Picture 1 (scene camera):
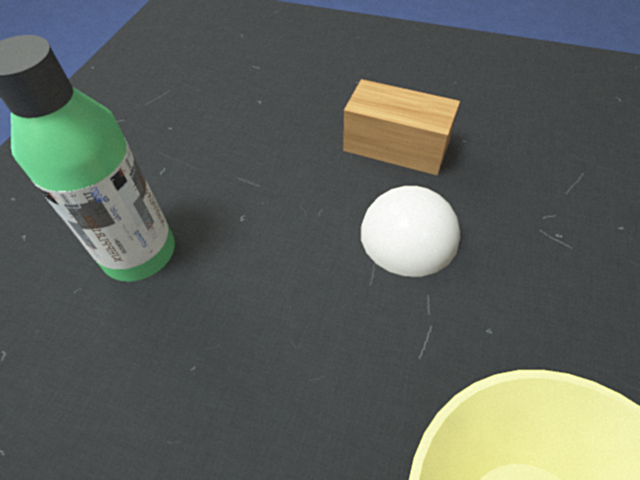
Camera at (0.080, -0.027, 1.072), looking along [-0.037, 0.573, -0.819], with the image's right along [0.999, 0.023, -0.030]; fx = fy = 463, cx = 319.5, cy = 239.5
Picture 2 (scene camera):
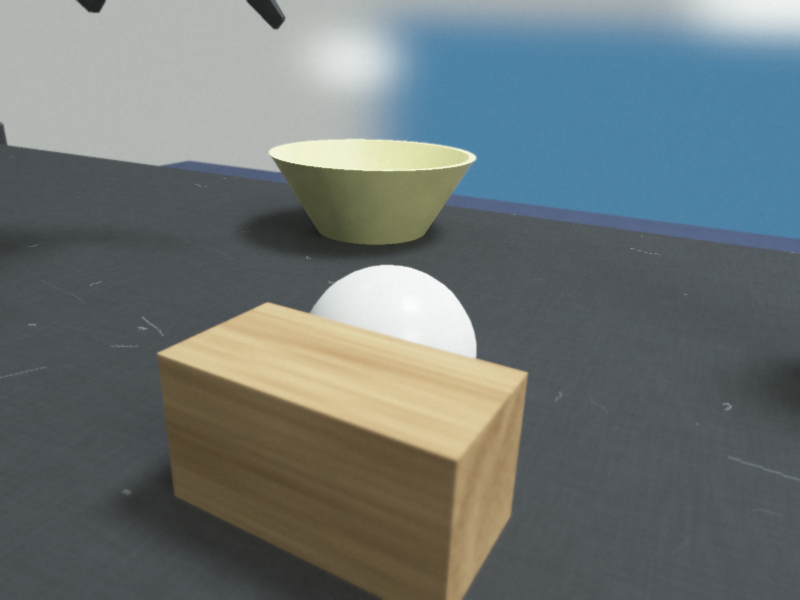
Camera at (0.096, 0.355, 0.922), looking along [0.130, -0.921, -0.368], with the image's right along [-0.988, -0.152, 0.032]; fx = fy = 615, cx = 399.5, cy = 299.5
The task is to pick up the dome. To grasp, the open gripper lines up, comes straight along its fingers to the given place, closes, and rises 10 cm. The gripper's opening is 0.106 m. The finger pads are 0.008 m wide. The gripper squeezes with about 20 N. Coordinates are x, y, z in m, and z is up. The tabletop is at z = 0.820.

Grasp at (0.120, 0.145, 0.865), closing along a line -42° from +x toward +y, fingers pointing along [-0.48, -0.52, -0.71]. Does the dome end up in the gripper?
No
